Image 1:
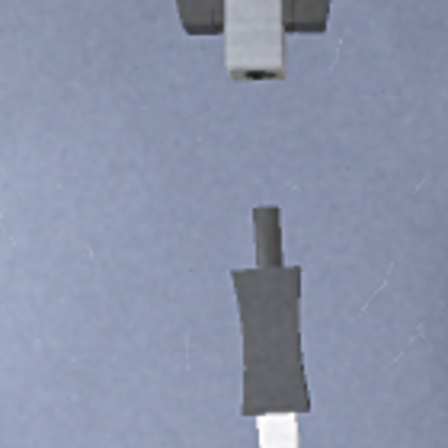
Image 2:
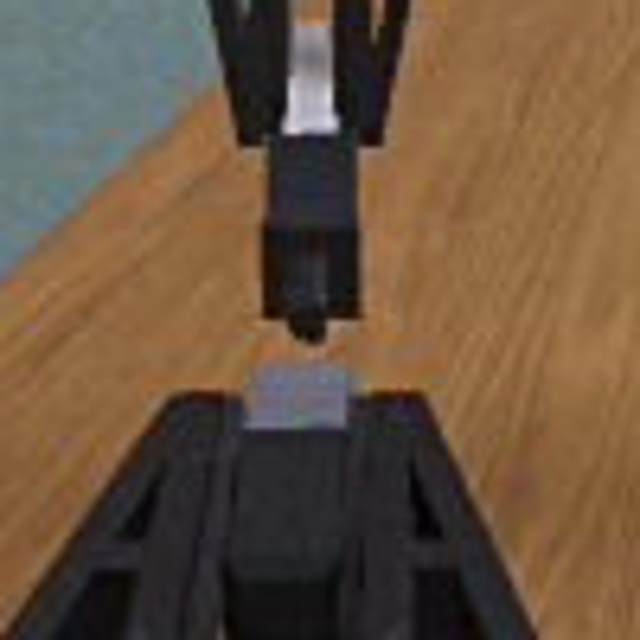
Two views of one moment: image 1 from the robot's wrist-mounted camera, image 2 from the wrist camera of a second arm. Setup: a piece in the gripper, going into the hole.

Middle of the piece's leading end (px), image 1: (263, 208)
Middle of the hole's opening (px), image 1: (257, 75)
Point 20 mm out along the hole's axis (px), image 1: (261, 219)
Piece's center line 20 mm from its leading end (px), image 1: (272, 345)
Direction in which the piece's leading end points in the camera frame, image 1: [-0.07, -1.00, -0.07]
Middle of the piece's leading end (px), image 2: (312, 323)
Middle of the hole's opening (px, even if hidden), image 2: (301, 403)
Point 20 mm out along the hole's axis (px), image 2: (312, 287)
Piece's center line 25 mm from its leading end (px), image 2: (311, 196)
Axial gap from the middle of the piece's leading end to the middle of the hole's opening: 18.3 mm
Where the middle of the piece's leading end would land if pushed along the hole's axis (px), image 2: (302, 432)
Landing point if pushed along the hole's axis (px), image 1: (259, 79)
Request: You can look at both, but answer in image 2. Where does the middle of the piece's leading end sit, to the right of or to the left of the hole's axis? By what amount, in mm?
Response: 0.2 mm right
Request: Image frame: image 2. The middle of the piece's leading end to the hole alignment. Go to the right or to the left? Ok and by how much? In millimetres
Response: 0.2 mm left
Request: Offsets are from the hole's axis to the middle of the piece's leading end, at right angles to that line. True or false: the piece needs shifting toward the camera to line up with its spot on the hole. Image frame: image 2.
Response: True
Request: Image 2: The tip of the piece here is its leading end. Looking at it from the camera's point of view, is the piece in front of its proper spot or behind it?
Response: behind
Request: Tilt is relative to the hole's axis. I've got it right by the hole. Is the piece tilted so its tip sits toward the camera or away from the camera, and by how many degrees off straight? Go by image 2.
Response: Tip away from the camera, 2°
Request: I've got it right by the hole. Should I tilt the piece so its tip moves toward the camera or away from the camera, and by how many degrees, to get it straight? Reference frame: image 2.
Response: Tip toward the camera, 2°
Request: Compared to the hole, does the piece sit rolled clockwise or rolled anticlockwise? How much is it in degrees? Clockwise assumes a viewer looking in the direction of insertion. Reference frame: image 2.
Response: Hard to tell from this view: somewhere between 4° clockwise and 26° anticlockwise. A closer look or another angle would help.
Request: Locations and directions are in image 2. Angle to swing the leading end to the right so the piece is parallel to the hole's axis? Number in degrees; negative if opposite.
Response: -3
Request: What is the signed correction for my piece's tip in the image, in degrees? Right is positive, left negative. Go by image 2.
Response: -3°
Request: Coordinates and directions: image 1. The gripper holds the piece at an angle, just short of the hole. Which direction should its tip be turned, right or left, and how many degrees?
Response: Right, 2 degrees
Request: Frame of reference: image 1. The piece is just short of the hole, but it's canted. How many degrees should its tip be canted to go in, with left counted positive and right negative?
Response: -2°
